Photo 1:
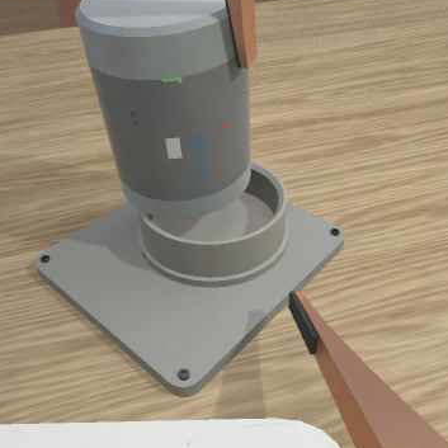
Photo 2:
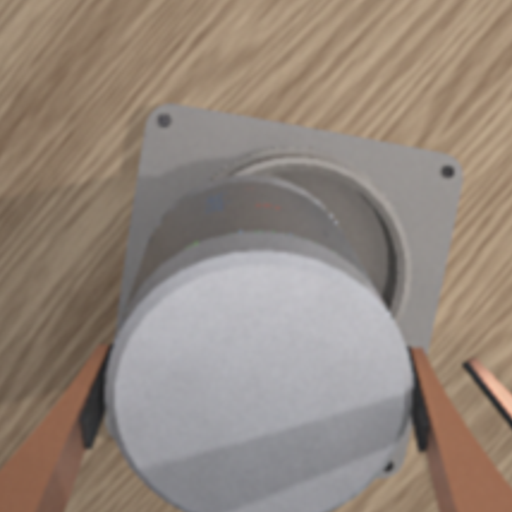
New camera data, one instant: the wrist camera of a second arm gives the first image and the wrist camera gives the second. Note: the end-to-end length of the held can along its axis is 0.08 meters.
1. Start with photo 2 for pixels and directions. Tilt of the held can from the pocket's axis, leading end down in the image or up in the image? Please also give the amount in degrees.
Up, 6 deg
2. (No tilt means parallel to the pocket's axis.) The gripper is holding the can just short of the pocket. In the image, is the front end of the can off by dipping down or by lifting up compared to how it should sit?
up
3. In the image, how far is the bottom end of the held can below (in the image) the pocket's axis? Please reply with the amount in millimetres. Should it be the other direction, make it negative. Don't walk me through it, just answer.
-0.7
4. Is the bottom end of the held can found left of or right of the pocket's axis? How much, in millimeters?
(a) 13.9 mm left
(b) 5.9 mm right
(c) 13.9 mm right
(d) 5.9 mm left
a
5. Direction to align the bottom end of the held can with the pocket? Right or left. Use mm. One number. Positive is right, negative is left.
13.9
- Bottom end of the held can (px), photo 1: (186, 176)
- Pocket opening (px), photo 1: (211, 194)
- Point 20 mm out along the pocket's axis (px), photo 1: (210, 155)
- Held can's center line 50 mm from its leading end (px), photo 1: (172, 76)
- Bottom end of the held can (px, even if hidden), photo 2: (247, 277)
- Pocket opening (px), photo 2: (295, 275)
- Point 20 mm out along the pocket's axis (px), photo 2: (300, 291)
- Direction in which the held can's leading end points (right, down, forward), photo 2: [-0.15, -0.24, 0.96]
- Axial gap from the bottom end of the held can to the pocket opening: 4.3 mm
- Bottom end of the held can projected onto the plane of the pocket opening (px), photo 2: (247, 274)
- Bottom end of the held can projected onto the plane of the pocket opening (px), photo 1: (186, 184)
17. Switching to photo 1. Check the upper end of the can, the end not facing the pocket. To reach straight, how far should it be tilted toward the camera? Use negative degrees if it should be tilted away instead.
-5°
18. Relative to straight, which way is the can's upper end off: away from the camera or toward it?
Its upper end is off toward the camera.
